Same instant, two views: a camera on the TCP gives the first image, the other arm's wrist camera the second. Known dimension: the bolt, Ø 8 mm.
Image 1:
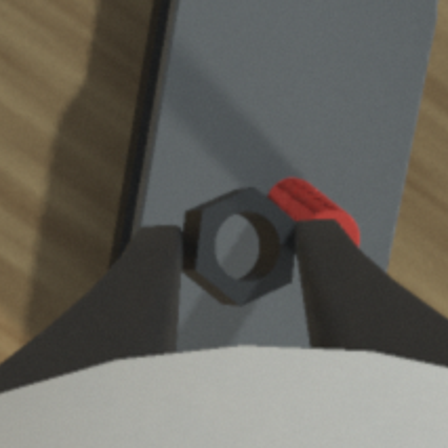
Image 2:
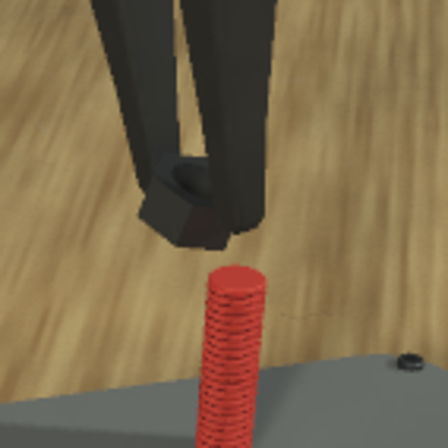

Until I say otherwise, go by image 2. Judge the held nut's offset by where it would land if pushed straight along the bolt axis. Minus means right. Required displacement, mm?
-7.6 mm
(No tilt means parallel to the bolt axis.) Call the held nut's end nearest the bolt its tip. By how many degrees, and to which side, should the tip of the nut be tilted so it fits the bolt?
16.8° to the right
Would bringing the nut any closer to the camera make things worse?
No
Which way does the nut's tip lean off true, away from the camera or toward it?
Away
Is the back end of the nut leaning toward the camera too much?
Yes
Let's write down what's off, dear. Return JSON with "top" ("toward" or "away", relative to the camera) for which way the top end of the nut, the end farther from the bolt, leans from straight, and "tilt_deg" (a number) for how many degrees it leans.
{"top": "toward", "tilt_deg": 5.5}
